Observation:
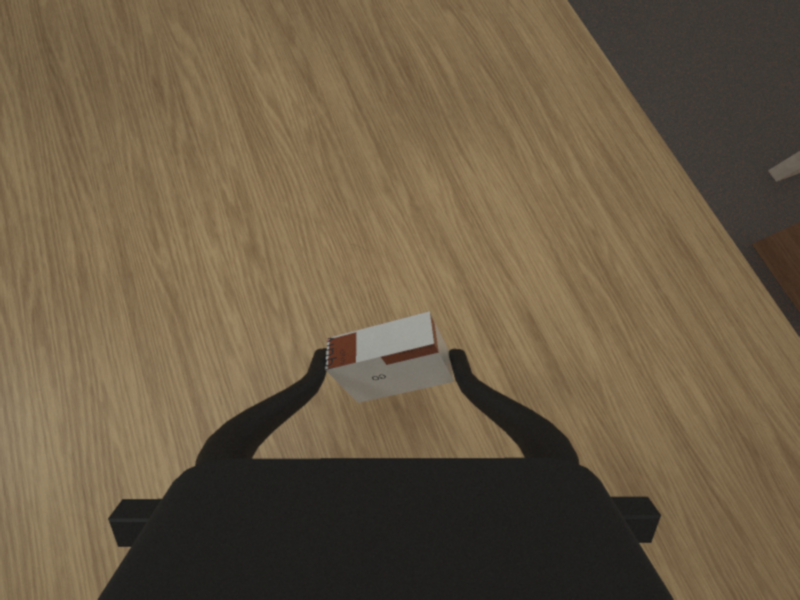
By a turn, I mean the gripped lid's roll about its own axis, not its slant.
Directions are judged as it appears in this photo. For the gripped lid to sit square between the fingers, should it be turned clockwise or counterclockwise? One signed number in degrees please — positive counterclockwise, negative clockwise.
-21

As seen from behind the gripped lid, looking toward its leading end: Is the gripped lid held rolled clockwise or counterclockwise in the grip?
Counterclockwise
